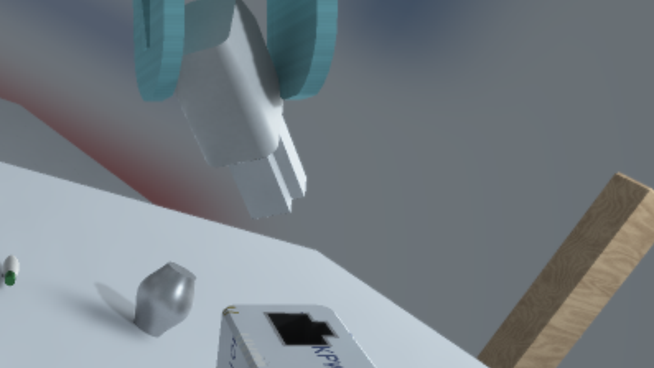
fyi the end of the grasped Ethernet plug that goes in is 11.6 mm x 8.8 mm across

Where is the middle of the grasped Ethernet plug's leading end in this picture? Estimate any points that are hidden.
(274,194)
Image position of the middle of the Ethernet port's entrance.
(296,328)
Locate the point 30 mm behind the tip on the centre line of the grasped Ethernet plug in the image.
(216,57)
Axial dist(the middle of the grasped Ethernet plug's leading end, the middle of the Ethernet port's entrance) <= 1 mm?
no
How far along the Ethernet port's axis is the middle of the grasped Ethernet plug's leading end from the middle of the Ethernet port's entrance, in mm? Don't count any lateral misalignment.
21 mm
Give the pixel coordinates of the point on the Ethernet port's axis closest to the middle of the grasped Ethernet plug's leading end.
(312,214)
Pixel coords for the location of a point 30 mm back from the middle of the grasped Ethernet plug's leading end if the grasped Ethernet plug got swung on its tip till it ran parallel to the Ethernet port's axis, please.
(295,20)
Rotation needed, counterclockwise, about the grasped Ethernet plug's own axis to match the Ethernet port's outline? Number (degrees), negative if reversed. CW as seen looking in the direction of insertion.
21
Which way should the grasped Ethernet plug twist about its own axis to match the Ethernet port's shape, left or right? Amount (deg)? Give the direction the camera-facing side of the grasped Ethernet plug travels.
right, 21 degrees
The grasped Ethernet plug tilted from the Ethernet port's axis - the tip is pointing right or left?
right
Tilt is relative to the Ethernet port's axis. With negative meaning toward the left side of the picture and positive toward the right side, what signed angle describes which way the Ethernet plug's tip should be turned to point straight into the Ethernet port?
-21°
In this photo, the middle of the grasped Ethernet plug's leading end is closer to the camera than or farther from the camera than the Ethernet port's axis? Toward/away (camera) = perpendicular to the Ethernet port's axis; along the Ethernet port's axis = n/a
farther
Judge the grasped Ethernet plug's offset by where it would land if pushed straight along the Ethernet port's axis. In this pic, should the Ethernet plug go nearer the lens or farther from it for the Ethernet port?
Nearer
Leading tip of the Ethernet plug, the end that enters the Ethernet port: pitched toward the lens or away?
Away
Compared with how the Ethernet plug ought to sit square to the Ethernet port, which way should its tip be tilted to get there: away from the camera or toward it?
Toward it
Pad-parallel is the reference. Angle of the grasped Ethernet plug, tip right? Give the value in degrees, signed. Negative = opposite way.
29
